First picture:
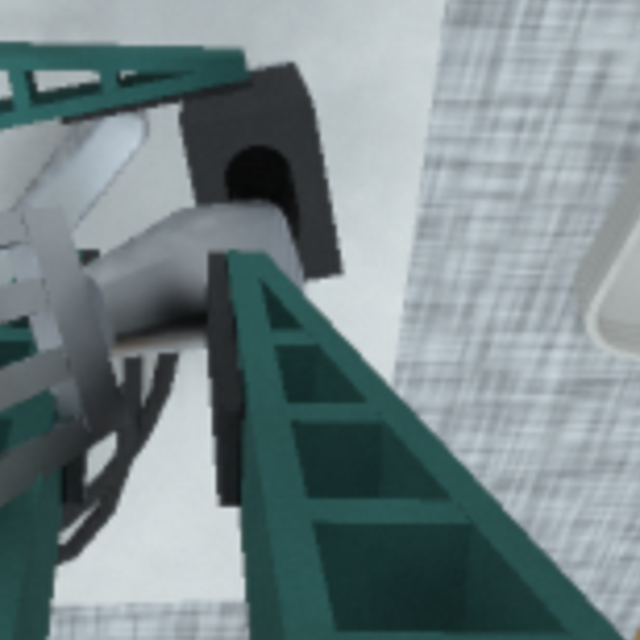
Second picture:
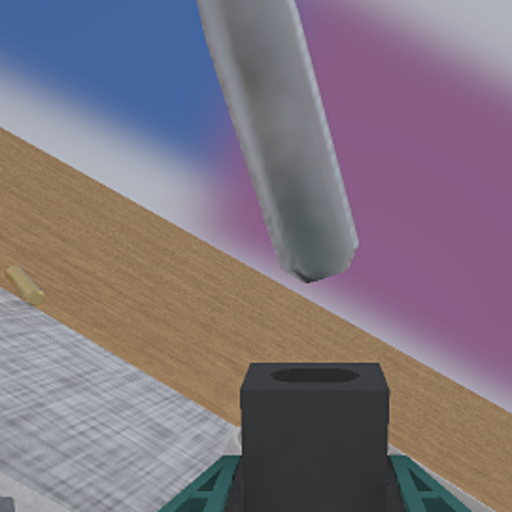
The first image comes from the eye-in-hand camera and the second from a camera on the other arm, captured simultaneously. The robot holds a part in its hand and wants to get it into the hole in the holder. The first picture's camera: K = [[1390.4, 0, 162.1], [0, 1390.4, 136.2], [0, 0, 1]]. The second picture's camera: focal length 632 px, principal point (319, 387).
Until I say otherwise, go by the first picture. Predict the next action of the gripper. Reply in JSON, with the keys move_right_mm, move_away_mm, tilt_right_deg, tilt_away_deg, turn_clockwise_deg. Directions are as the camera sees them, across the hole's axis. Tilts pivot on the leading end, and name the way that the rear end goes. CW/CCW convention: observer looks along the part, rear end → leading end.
{"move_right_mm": 0.5, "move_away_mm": -2.0, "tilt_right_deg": 10, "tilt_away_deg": 17, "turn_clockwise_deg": 9}

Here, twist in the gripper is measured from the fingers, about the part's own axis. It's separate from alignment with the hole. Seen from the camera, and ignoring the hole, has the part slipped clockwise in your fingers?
No

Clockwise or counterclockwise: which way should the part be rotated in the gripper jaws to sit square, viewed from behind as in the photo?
Clockwise

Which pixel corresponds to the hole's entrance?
(263, 201)

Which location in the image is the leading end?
(271, 254)

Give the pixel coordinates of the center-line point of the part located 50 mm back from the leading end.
(193, 280)

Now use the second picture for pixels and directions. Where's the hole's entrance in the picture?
(314, 375)

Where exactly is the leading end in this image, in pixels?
(325, 274)

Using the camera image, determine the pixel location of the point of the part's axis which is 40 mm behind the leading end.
(261, 57)

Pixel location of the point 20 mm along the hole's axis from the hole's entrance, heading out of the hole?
(314, 279)

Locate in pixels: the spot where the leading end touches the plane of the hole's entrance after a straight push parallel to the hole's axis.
(324, 375)

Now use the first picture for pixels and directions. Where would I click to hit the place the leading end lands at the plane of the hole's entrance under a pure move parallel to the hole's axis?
(262, 214)

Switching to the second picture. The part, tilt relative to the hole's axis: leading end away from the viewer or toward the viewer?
Away
